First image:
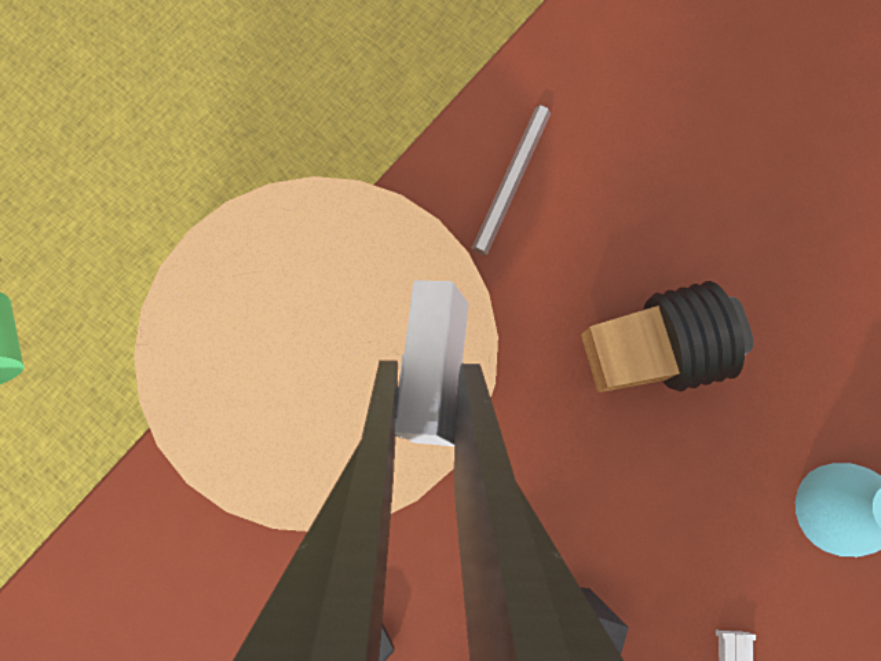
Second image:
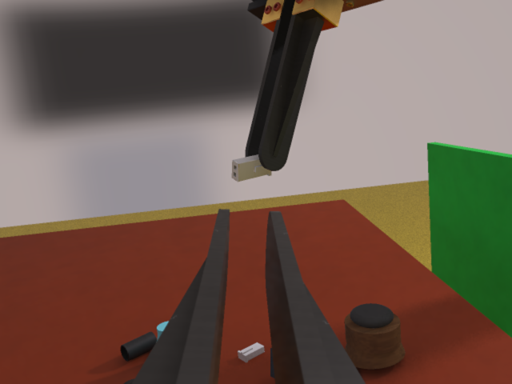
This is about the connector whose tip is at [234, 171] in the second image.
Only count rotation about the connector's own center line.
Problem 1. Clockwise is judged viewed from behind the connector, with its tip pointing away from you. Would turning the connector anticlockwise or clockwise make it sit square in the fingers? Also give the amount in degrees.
clockwise, 17°
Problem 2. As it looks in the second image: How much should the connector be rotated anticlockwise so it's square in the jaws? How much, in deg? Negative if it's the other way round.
17
